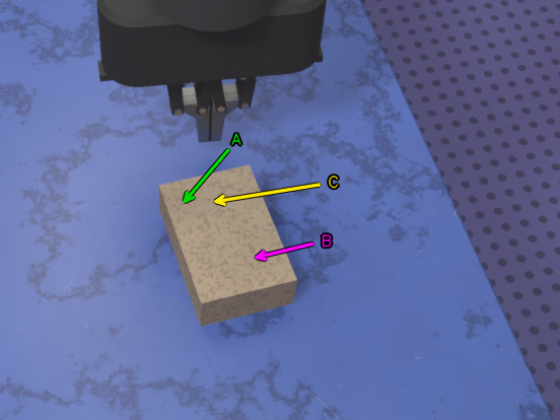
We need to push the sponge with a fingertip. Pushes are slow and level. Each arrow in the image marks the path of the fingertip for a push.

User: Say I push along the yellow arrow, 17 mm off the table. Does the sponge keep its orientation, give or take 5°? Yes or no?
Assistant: No
